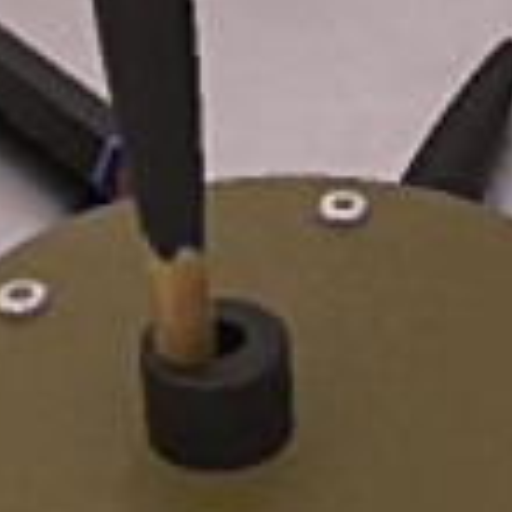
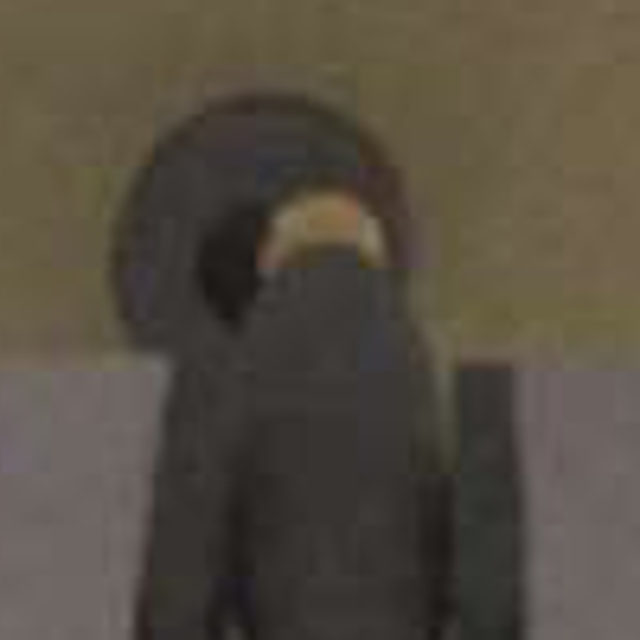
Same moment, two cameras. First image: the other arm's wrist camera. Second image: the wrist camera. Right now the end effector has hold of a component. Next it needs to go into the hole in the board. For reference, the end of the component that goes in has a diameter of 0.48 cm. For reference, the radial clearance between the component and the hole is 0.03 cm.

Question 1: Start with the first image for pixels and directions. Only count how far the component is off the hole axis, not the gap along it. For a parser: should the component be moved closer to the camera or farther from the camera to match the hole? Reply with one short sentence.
It should be moved farther from the camera.
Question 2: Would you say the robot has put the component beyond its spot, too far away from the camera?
No
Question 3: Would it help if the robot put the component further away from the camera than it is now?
Yes
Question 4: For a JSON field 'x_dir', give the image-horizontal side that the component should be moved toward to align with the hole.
right
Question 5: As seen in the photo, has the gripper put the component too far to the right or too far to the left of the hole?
It has put it too far to the left.
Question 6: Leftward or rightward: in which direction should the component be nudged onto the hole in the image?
Rightward
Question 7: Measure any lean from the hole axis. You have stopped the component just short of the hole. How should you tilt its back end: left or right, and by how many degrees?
Right, 2°
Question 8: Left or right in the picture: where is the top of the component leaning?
Left
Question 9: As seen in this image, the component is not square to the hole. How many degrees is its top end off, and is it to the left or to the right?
2 degrees, to the left
